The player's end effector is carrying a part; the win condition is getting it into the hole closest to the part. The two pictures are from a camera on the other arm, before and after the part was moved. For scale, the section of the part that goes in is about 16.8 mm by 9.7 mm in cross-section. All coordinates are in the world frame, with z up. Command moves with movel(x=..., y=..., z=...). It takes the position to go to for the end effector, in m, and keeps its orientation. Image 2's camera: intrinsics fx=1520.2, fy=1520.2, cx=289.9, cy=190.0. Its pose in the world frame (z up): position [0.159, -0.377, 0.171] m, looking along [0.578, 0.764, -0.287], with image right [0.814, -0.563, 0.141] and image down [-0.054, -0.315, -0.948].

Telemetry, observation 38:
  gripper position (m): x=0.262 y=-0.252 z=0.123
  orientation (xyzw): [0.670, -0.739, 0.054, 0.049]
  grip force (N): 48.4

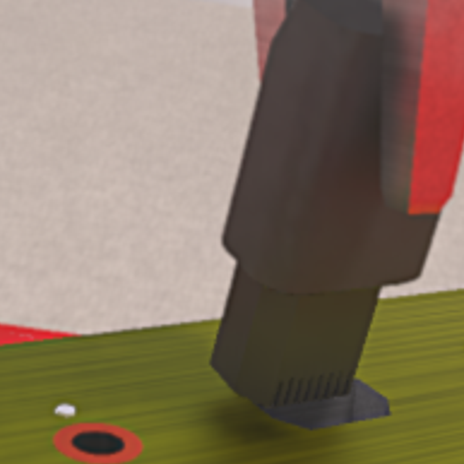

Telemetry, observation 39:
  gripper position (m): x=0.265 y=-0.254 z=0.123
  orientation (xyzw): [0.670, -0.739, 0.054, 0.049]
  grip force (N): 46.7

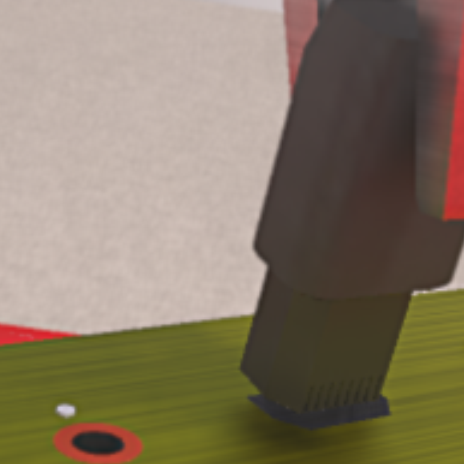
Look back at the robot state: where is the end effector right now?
x=0.265 y=-0.254 z=0.123

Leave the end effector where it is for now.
movel(x=0.265, y=-0.254, z=0.123)

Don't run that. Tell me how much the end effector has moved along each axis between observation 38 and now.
x=0.003 y=-0.002 z=0.000

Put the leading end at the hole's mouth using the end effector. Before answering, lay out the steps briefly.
Now at x=0.265 y=-0.254 z=0.123
Move by x=0.000 y=-0.002 z=-0.002
x: 0.265 + 0.000 = 0.265
y: -0.254 - 0.002 = -0.256
z: 0.123 - 0.002 = 0.121
So: movel(x=0.265, y=-0.256, z=0.121)
